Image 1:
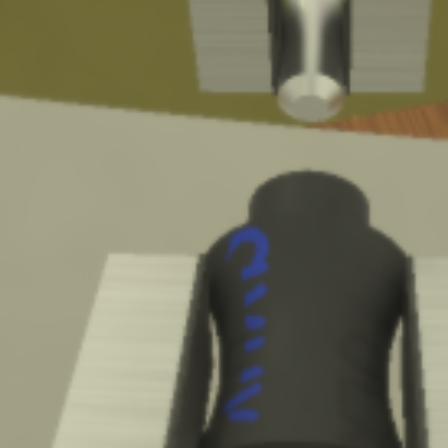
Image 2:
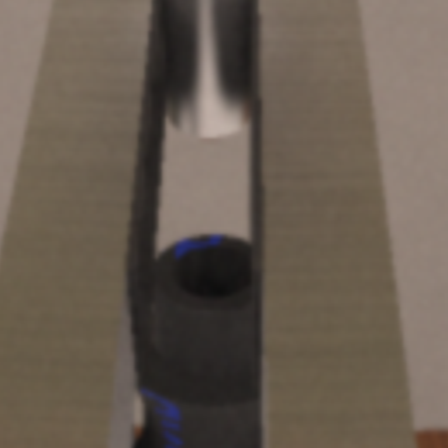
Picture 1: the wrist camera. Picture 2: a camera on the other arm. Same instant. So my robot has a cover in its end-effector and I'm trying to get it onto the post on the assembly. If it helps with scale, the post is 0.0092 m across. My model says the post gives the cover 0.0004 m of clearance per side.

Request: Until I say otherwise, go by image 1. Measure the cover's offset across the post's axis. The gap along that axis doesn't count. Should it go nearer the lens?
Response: No
